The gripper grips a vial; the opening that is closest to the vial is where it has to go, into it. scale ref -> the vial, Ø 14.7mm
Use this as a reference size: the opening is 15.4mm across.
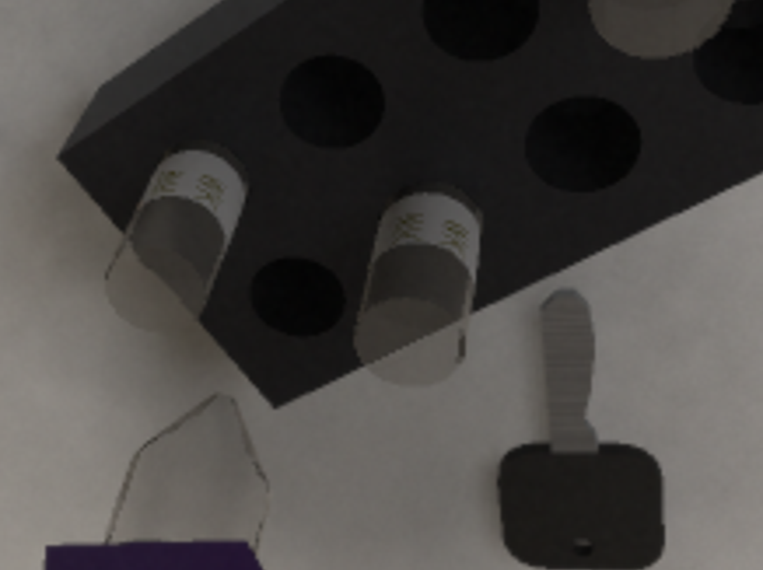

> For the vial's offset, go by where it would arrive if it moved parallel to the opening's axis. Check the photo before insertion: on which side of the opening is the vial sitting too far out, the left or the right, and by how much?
The left, 1 mm
